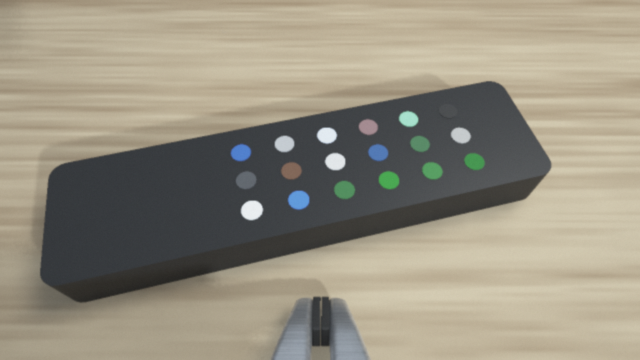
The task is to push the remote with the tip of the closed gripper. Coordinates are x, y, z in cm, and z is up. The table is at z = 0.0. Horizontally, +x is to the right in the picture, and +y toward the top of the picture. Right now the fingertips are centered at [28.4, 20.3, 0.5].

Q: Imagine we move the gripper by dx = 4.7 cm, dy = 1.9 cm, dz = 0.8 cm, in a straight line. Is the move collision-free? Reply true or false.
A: true

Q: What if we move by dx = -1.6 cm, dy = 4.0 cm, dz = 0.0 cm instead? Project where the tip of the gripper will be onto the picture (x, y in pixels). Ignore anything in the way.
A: [277, 197]
